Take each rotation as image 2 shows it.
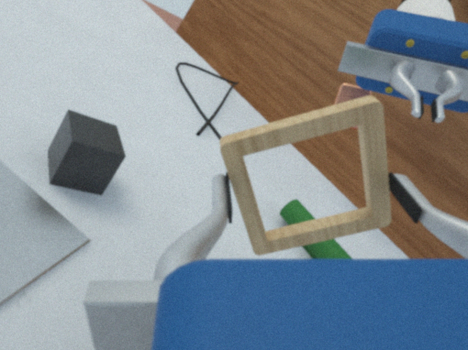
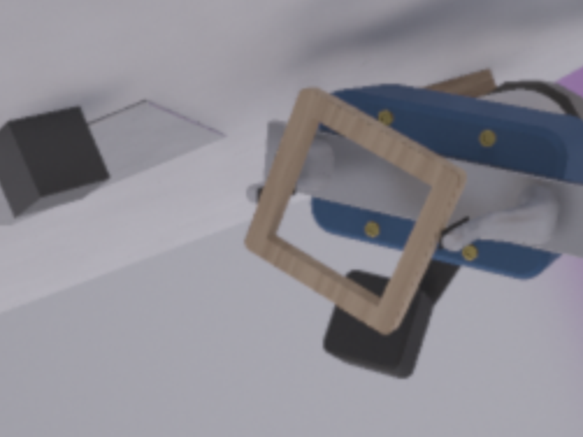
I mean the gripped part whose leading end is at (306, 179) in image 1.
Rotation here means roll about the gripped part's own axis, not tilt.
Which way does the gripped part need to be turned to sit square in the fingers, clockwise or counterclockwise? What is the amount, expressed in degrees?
counterclockwise, 17.3°
